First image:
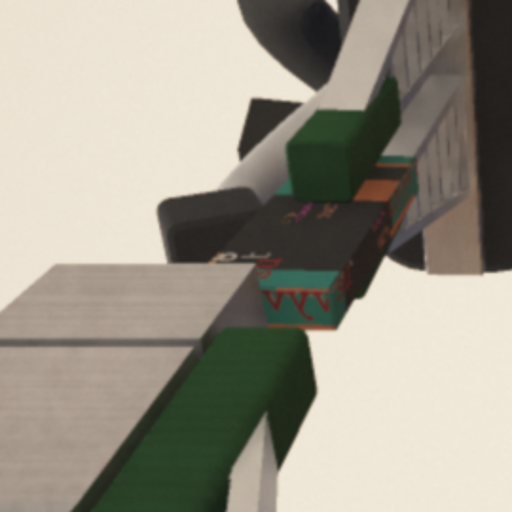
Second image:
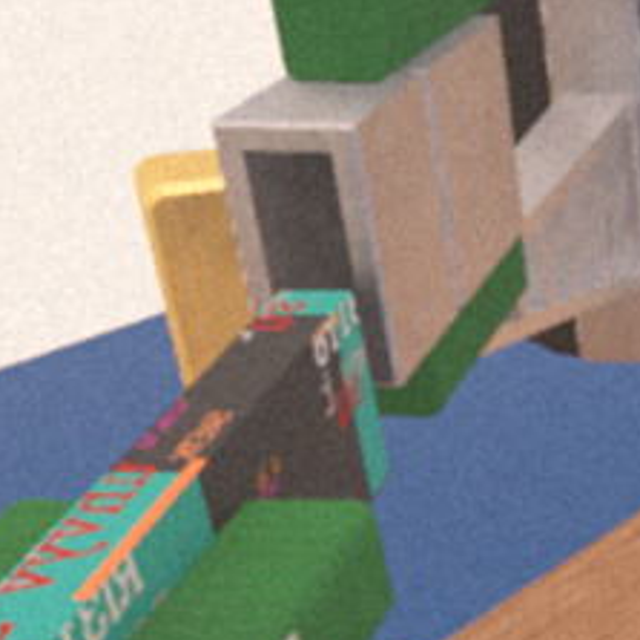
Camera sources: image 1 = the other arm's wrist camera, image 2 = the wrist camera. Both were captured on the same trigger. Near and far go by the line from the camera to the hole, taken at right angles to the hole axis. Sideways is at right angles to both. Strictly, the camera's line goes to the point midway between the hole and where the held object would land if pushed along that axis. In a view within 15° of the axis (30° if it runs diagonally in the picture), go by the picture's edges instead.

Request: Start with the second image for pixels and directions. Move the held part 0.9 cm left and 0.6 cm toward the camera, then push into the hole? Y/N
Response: Yes. It's already straight, so go ahead.
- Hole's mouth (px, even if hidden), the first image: (167, 307)
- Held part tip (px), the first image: (262, 309)
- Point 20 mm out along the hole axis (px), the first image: (220, 244)
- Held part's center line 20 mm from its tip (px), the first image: (306, 250)
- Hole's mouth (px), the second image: (308, 260)
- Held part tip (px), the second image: (338, 383)
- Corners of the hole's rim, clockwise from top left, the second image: (241, 150), (331, 151), (370, 363), (286, 362)
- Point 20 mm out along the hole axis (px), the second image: (217, 342)
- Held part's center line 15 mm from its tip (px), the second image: (281, 457)
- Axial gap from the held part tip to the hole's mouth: 0.3 cm
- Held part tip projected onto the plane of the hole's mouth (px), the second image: (349, 371)
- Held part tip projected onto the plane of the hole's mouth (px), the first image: (255, 319)
